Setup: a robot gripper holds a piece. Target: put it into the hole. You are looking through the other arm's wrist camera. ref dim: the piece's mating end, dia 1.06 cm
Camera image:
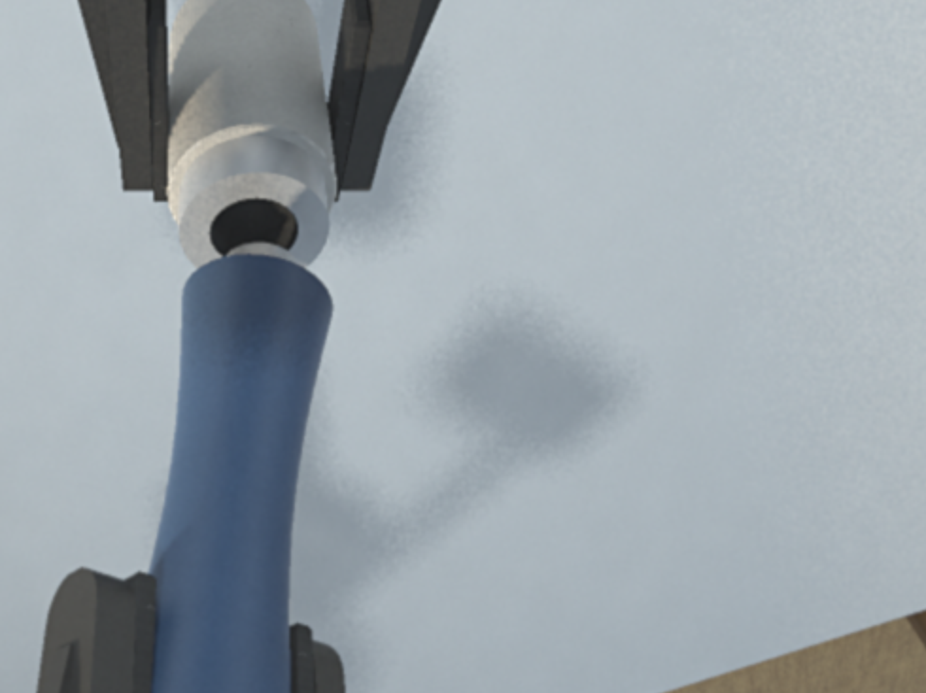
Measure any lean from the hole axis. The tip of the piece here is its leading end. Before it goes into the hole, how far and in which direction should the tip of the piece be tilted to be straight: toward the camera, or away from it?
3.0° away from the camera

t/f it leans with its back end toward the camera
false

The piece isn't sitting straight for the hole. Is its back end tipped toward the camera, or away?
Away

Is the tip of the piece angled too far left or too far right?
Too far right

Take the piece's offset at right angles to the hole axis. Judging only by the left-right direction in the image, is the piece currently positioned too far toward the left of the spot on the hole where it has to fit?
No

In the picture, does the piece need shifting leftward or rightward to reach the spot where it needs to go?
It needs shifting leftward.

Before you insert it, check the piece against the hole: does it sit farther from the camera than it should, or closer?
Farther
